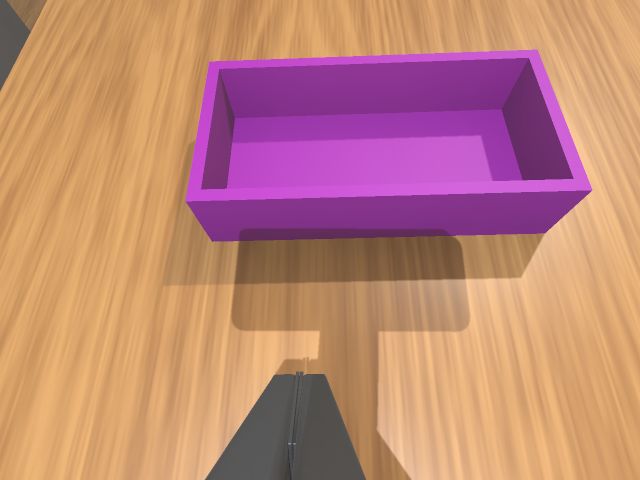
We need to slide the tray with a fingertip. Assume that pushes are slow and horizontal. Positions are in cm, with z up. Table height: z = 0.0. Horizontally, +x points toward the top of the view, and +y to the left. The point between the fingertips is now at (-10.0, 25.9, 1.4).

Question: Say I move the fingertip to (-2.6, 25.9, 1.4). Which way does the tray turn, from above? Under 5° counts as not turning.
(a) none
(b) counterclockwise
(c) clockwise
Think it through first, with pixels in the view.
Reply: The push goes from (300, 390) to (308, 158).
In the view, it goes mostly up.
The center of mass is at (373, 152). Projected to the push's height, it's at (374, 144).
The push's line passes left of the center of mass.
Pushing up, left of the center of mass, turns it clockwise.
Answer: c

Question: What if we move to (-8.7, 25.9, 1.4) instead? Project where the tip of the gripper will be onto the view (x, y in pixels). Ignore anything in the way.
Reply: (301, 338)

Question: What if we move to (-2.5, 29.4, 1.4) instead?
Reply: (205, 158)

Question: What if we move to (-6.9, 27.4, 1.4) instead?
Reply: (252, 276)
